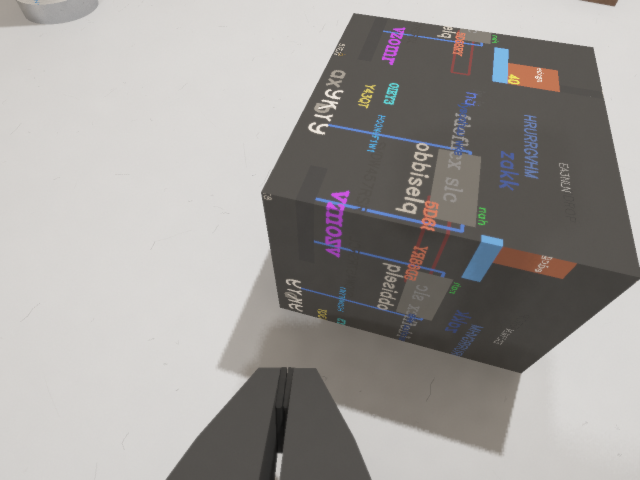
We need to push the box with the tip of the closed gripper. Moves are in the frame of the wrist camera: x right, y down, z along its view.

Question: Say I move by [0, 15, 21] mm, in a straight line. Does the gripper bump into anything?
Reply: No.
